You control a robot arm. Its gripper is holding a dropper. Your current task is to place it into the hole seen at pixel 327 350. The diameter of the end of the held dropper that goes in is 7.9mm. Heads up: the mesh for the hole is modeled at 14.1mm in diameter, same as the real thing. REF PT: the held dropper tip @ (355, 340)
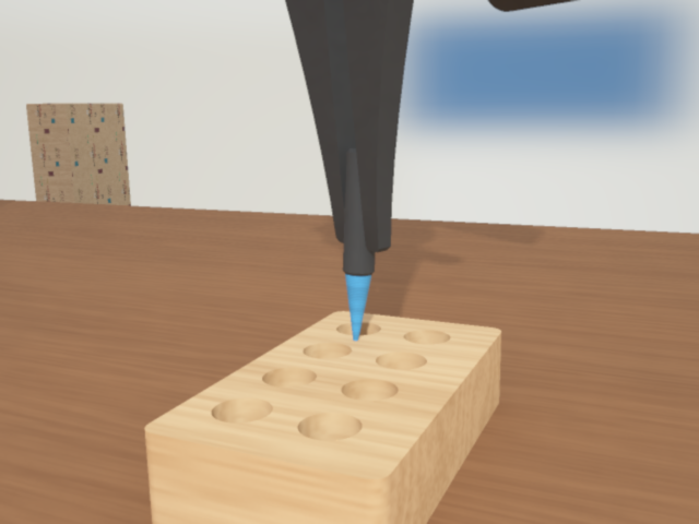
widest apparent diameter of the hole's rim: 49 px
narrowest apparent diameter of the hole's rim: 16 px
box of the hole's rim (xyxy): [303, 342, 351, 358]
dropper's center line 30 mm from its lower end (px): (359, 240)
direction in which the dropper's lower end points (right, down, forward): [-0.04, 0.98, 0.18]
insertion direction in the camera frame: [0.01, 0.98, 0.21]
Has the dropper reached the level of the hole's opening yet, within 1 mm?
yes
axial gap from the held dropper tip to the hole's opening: 0.2 mm
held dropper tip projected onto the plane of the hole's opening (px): (355, 340)
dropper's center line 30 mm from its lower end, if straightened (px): (354, 241)
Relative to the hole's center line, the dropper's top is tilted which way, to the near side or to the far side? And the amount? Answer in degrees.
far side, 1.8 degrees
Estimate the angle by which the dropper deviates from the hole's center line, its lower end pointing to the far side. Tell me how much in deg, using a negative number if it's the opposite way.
-1.8
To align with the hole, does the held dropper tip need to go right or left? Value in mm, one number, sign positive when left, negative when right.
+8.3
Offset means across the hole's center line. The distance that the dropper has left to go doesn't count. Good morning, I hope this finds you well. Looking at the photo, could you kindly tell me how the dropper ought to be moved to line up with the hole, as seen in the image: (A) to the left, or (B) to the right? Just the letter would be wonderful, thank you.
A
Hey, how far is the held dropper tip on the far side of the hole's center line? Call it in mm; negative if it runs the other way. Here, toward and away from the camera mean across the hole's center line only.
+8.4
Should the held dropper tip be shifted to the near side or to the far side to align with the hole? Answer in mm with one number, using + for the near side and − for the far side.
+8.4
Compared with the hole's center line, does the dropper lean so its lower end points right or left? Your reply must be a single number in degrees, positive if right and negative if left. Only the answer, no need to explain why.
-3.0
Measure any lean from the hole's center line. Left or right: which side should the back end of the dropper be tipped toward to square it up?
Left
